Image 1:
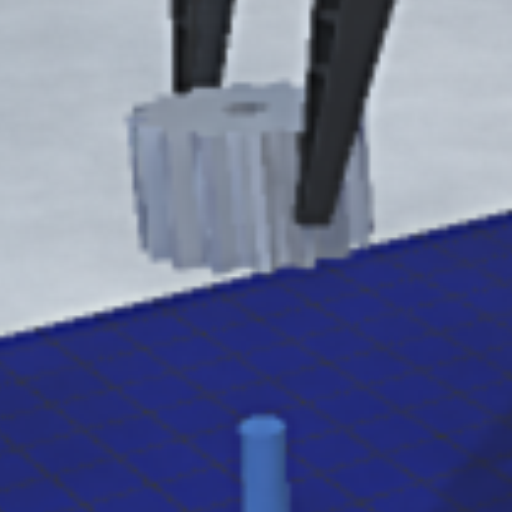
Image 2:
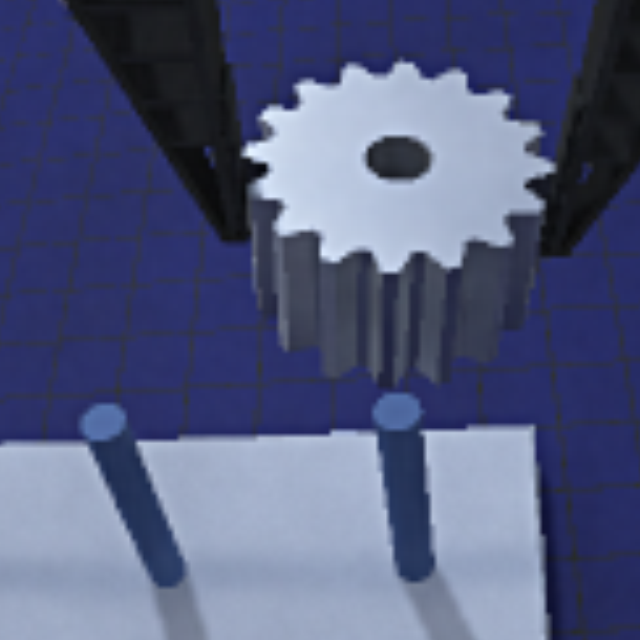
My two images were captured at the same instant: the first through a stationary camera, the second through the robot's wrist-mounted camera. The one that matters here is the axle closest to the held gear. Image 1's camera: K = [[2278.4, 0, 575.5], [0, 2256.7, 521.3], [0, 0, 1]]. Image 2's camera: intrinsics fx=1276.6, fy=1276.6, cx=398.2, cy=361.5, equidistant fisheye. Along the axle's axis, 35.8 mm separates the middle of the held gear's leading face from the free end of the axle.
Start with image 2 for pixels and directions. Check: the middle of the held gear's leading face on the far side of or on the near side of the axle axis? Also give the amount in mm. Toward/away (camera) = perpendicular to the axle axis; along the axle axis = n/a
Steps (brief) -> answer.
Image 2: lower end at (393, 276), axle at (397, 411)
Image 1: lower end at (257, 239), axle at (262, 426)
Let g be the gap along the axis, d the offset away from image 2's camera, and s the offset to the right in image 2
s ≈ 1.8 mm
In image 2 it looks 19.5 mm out along the axis: 0.59 g + 0.81 d - 0.01 s = 19.5
In image 1 it looks 33.2 mm out along the axis: 0.9 g - 0.24 d + 0.37 s = 33.2
Solving: g = 35.6 mm, d = -1.9 mm
Final answer: Near side, 1.9 mm

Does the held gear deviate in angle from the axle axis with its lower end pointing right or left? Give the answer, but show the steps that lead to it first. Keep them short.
Lower end at (393, 276)
20 mm back along its center line: (397, 178)
If it were straight, that would be at (383, 177)
The difference has a component of 14.4 px right
At about 7.45 px/mm, that's 14.4 / 7.45 = 1.9 mm
Its rear end leans asin(1.9 / 20) = 5° that way, so its lower end points left
Final answer: Left

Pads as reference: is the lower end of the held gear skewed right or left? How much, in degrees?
0 degrees
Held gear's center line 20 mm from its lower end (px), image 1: (248, 129)
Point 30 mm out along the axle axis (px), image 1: (254, 275)
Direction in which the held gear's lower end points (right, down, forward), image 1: [0.03, 0.91, 0.41]
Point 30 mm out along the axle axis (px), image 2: (383, 293)
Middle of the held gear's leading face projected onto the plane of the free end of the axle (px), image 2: (408, 420)
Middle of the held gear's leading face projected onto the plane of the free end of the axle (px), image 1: (266, 419)

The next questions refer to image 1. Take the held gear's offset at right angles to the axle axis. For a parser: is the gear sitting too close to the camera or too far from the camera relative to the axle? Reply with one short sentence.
It is too far from the camera.
